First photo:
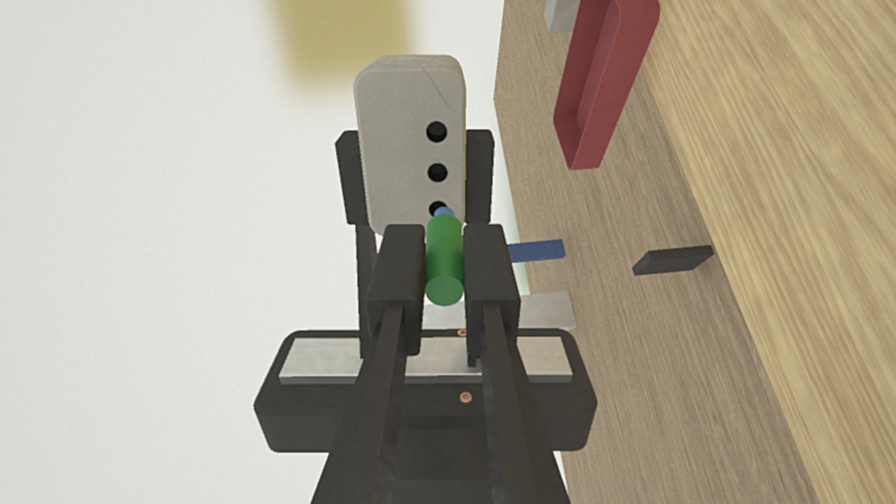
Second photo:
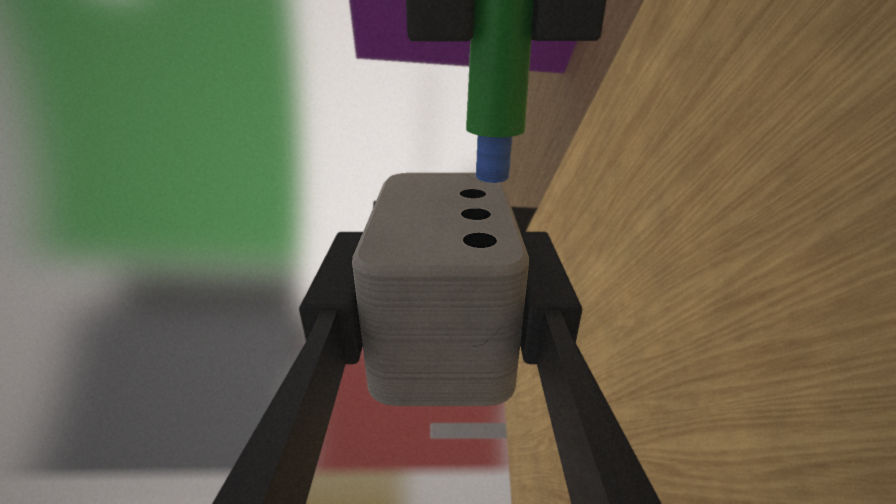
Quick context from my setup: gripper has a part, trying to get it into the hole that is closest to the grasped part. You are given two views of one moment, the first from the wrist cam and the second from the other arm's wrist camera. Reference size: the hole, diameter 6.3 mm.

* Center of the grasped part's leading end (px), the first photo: [444, 215]
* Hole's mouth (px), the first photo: [438, 209]
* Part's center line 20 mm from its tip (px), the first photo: [444, 252]
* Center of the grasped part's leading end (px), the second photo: [492, 177]
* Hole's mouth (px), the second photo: [479, 240]
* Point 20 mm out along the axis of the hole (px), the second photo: [484, 129]
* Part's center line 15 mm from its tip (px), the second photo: [497, 88]
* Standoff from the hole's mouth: 11.0 mm
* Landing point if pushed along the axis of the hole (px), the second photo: [489, 232]
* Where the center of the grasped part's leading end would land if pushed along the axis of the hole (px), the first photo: [444, 200]
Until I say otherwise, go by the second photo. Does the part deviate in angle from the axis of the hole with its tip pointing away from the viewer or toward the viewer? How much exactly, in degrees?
2° away
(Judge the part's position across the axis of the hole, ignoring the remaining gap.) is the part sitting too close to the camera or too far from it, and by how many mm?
too far from the camera, 3.4 mm
